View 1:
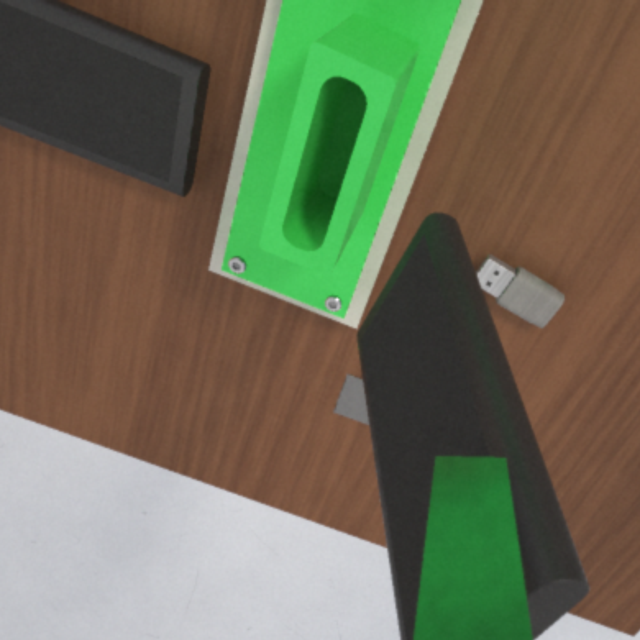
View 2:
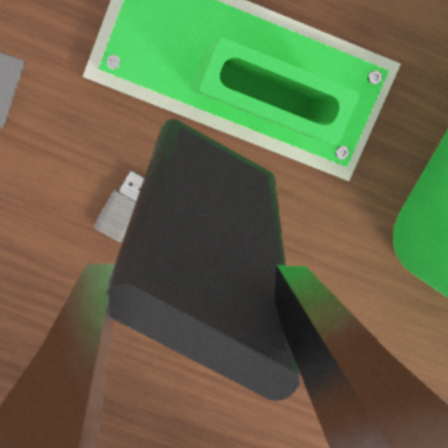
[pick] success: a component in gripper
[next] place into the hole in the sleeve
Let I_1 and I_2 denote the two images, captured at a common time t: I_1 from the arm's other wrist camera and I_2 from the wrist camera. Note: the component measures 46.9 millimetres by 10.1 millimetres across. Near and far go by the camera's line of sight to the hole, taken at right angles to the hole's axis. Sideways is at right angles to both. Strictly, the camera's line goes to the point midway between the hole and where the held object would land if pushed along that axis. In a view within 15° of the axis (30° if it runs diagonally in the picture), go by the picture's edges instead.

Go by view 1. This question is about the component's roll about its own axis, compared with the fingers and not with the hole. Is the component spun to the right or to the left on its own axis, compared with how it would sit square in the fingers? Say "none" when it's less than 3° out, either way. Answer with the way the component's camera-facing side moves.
right

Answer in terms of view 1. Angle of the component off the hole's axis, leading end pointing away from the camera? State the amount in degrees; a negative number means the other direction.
-1

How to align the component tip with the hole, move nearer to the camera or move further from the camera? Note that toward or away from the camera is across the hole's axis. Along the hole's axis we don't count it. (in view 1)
nearer

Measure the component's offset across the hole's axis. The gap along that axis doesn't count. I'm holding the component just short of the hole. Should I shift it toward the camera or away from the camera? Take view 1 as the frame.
I should shift it toward the camera.

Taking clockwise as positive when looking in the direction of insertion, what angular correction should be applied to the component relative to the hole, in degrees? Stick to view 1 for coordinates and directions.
-8°

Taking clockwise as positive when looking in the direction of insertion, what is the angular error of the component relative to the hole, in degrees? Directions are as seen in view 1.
8°

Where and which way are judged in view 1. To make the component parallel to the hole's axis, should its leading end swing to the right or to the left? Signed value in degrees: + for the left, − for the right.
-19

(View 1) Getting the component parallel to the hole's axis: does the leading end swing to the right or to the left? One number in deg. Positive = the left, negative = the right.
-19
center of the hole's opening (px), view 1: (322, 170)
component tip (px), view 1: (405, 284)
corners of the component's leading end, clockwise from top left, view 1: (430, 206), (464, 221), (383, 350), (351, 341)
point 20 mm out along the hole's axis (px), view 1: (302, 197)
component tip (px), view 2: (217, 156)
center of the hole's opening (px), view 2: (280, 91)
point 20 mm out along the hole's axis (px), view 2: (293, 92)
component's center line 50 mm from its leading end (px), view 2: (212, 221)
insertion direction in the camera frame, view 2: [-0.02, -0.15, 0.99]
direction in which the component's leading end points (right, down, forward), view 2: [0.14, -0.42, 0.90]
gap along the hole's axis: 13 mm
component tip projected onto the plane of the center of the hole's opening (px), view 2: (213, 152)
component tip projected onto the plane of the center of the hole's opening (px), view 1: (411, 263)

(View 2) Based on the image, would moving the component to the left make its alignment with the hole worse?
Yes
